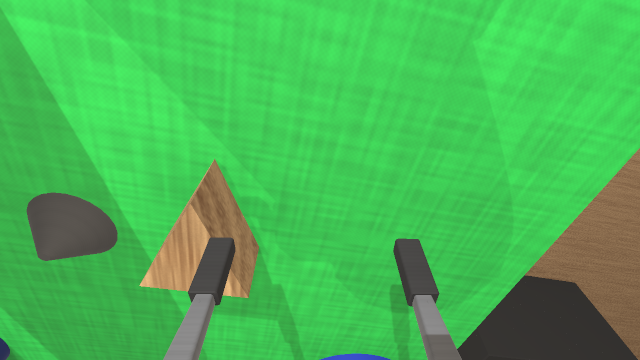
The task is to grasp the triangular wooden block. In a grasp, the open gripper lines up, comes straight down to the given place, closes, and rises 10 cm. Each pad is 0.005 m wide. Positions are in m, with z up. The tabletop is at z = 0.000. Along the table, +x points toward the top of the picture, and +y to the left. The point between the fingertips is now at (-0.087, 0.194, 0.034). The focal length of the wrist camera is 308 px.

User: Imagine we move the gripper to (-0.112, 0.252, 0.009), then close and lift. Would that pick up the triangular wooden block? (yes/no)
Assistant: yes
